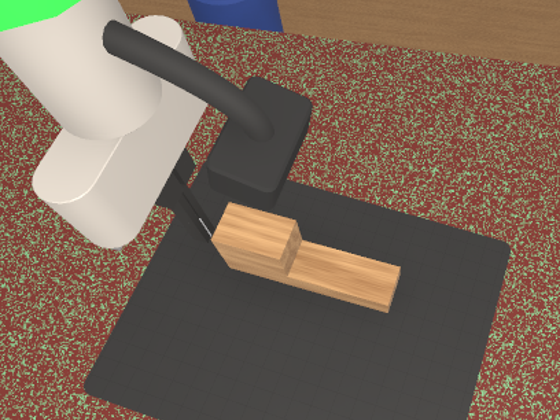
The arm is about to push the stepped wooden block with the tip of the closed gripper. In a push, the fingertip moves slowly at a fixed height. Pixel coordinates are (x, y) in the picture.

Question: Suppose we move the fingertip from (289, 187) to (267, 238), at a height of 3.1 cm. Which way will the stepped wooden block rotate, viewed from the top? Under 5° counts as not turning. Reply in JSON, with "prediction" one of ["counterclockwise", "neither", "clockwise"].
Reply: {"prediction": "counterclockwise"}

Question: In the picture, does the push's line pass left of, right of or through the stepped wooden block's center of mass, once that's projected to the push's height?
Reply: Left of it

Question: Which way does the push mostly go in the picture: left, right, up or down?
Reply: down
